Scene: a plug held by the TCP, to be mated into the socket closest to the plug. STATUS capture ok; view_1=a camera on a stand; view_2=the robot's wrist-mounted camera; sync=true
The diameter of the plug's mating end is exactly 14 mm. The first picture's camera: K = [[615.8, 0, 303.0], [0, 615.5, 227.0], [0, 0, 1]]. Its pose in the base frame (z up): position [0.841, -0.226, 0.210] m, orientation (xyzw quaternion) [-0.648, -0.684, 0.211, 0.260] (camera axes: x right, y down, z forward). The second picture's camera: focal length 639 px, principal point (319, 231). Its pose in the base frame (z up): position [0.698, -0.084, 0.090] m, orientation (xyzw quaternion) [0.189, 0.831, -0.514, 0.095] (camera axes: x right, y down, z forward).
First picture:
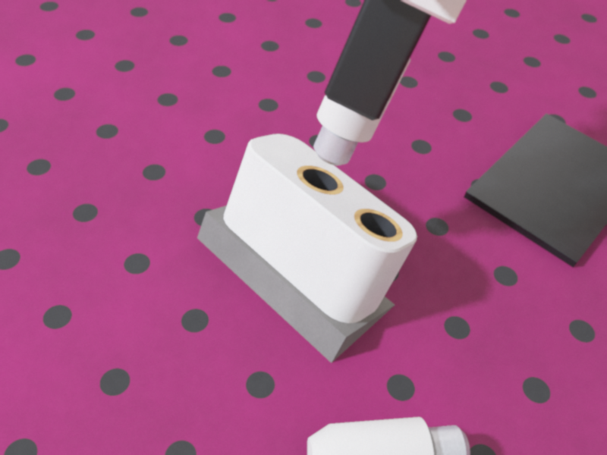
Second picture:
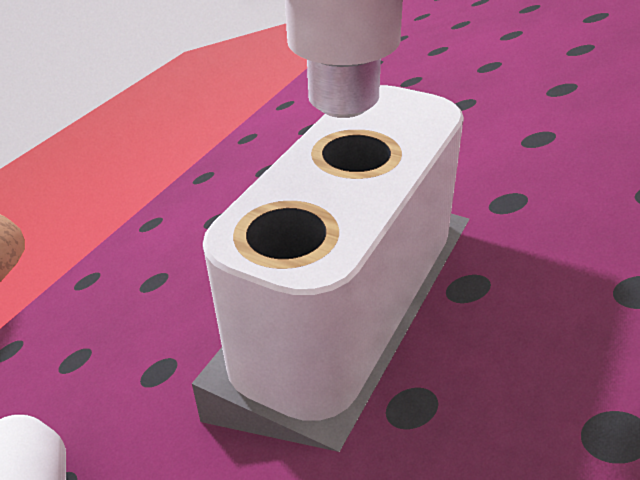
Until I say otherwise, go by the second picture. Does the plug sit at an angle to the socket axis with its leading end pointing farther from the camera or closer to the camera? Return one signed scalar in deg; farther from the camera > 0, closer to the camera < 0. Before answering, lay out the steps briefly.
If it were straight, the plug would be seen about 61° from end-on
It's seen about 60° from end-on
Its tail end leans 61 - 60 = 1° closer to the camera, so its leading end points farther from the camera
=> +1
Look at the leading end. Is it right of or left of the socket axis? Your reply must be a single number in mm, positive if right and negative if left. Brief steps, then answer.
Leading end at (343, 105), socket at (356, 152)
Gap along the axis ≈ 11.2 mm
Pushed straight in, it lands at (344, 152)
Its miss has a component of 12.3 px left
Scale that way ≈ 4.73 px/mm
Offset = 12.3 / 4.73 = 2.6 mm
=> -2.6
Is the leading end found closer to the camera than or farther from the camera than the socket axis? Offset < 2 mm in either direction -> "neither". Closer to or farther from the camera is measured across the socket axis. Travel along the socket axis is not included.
neither
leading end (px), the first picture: (329, 157)
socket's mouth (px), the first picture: (320, 179)
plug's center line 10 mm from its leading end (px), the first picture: (340, 134)
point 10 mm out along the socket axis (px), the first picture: (329, 157)
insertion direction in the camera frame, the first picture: [-0.34, 0.77, 0.54]
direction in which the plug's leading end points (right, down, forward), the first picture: [-0.36, 0.76, 0.54]
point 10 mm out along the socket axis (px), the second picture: (356, 110)
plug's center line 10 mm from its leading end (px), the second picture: (343, 58)
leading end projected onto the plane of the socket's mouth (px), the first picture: (318, 182)
